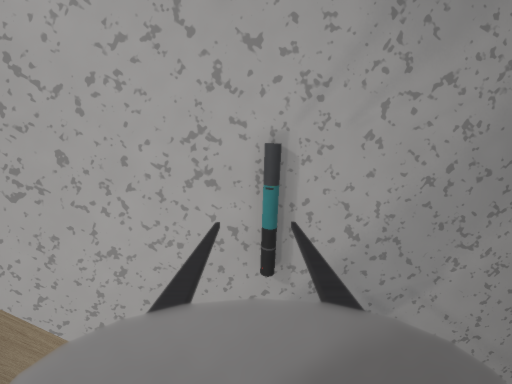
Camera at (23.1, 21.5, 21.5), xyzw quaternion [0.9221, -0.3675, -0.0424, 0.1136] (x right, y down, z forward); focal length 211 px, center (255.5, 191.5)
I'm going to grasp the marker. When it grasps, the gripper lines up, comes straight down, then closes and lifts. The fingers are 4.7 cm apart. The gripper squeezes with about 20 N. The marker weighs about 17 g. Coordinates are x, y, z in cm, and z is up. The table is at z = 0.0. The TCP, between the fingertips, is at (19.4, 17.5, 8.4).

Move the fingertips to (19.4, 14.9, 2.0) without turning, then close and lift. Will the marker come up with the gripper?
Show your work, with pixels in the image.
Open fingertips: (249, 216) and (297, 215)
Their height above the table: 2.0 cm
Way in: clear.
Between the pads: nothing. They close 0.4 cm short of it.
Answer: No
